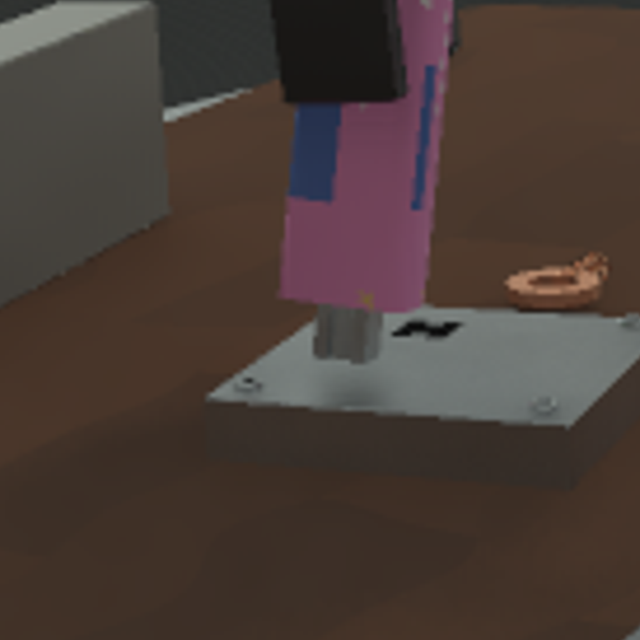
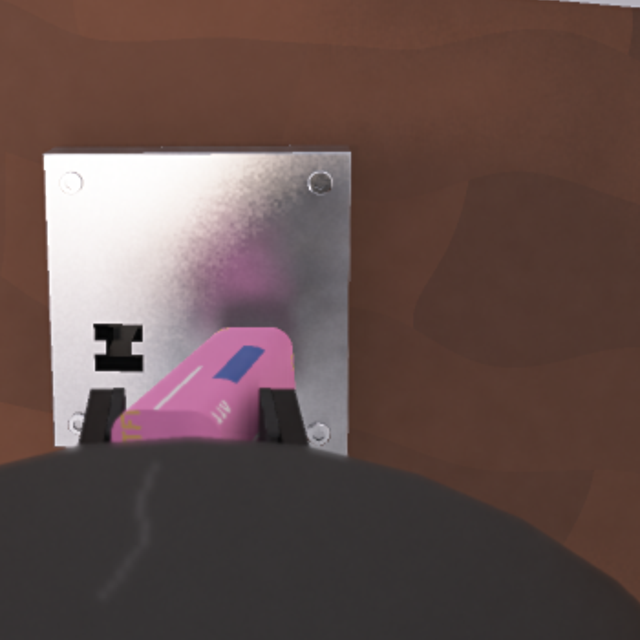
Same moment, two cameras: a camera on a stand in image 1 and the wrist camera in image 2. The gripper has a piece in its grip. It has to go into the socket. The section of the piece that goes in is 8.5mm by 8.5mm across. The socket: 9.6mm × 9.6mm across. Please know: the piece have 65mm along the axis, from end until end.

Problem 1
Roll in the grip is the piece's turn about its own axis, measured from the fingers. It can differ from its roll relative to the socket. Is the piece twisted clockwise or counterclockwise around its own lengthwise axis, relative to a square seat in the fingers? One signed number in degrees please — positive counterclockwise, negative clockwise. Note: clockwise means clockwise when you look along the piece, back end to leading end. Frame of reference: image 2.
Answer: 3
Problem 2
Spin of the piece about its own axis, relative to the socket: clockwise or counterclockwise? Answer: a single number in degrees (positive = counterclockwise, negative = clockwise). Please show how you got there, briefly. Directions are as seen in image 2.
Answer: Across its leading end, its midline runs from (241, 373) to (284, 373)
Matched to the socket, that would run from (241, 371) to (284, 375)
So it's rolled about 4° counterclockwise
So: 4
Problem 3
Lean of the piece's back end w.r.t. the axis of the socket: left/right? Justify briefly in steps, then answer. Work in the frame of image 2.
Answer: Leading end at (263, 373)
30 mm back along its center line: (227, 417)
If it were straight, that would be at (259, 435)
The difference has a component of 35.0 px left
At about 6.32 px/mm, that's 35.0 / 6.32 = 5.5 mm
Its back end leans asin(5.5 / 30) = 11° that way, so its leading end points right
So: left
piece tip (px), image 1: (345, 358)
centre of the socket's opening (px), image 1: (426, 329)
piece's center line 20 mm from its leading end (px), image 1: (357, 233)
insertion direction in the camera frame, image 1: [0.07, 0.96, 0.27]
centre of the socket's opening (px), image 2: (118, 347)
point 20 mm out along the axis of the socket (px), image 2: (101, 382)
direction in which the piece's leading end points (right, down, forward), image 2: [0.34, -0.08, 0.94]
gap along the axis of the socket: 2.9 mm
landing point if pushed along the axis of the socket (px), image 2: (263, 368)
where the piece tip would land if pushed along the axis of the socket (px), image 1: (346, 375)
